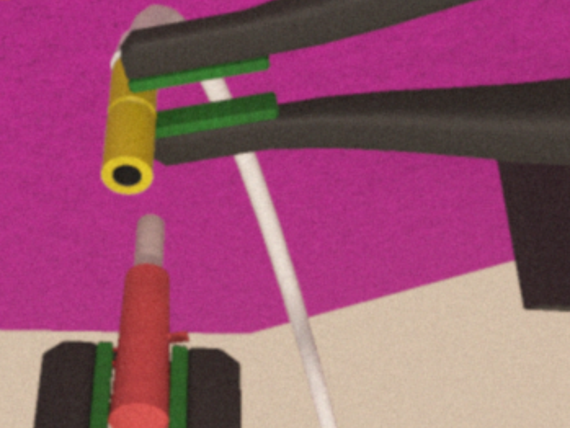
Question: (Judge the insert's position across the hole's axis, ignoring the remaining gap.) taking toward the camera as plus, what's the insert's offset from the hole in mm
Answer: -2.0 mm
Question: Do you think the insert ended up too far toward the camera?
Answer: No
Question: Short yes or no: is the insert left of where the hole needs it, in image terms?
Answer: No
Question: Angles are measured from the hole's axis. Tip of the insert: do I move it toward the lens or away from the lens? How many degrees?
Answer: Toward the lens, 2.8°
